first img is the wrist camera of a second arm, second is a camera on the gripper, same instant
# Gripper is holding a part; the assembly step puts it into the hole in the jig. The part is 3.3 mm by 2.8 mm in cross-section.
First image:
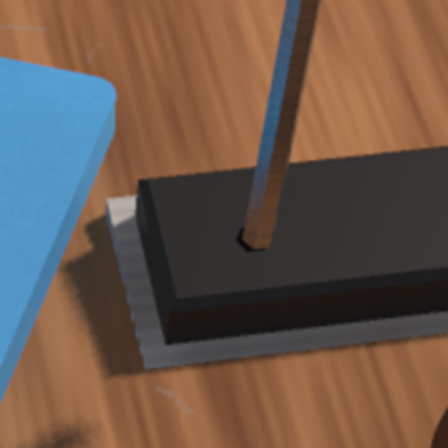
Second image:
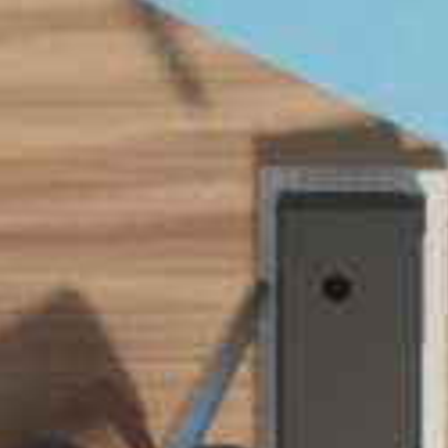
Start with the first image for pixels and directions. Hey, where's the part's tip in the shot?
(258, 238)
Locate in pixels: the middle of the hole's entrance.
(252, 238)
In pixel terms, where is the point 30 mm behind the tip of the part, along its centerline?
(298, 30)
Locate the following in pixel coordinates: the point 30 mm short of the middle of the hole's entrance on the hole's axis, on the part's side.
(286, 39)
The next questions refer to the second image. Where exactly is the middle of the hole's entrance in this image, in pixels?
(336, 288)
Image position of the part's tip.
(259, 290)
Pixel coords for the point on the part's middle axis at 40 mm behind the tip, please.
(202, 402)
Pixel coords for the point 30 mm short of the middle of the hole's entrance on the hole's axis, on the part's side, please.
(320, 361)
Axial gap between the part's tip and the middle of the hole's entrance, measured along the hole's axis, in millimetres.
10.9 mm
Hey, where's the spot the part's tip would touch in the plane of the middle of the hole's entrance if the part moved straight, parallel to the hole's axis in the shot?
(268, 267)
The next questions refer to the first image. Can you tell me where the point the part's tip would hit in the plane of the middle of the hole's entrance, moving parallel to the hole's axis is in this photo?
(246, 302)
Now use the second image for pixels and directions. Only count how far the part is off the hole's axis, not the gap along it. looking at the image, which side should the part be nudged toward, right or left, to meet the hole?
right
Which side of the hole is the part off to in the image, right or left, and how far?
Left, 8.7 mm
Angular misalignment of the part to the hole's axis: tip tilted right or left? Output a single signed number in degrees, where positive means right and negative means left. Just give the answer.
2
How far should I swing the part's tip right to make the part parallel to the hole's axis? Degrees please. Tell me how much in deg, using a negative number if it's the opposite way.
-2
